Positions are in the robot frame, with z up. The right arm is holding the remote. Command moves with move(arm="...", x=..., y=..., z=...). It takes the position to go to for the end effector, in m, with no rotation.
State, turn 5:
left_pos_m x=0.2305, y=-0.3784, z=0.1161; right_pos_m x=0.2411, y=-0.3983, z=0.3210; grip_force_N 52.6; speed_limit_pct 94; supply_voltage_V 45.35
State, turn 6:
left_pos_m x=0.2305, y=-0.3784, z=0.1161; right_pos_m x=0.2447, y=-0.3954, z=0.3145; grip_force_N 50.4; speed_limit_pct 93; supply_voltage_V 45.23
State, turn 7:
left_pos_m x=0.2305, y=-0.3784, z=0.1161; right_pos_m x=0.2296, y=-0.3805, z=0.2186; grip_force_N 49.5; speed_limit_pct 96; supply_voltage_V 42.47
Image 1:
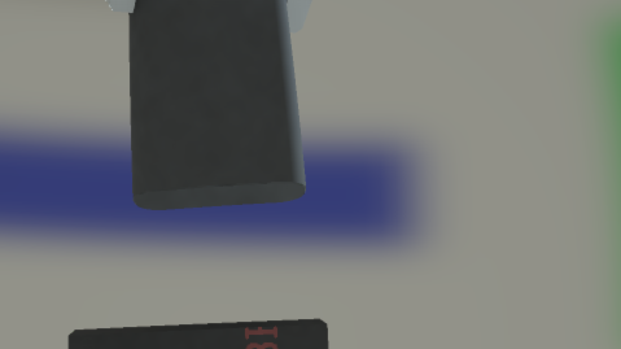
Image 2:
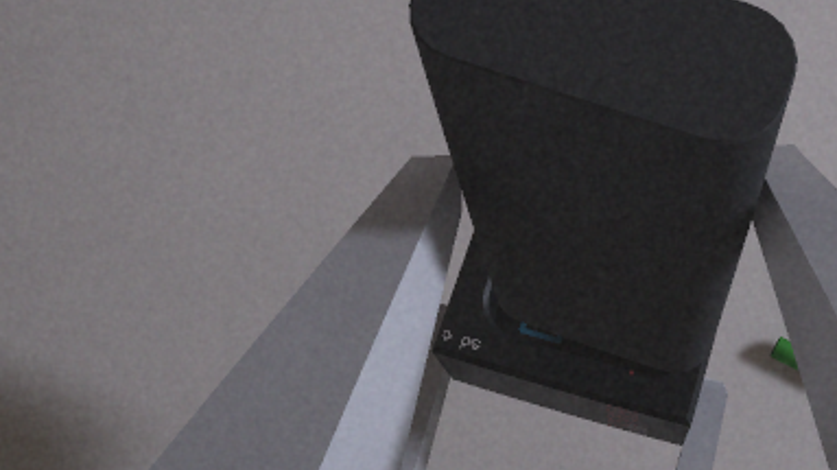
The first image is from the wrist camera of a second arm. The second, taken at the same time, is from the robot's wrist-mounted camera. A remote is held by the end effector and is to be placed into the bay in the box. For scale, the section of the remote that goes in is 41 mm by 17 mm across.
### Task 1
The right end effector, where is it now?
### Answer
x=0.2296, y=-0.3805, z=0.2186
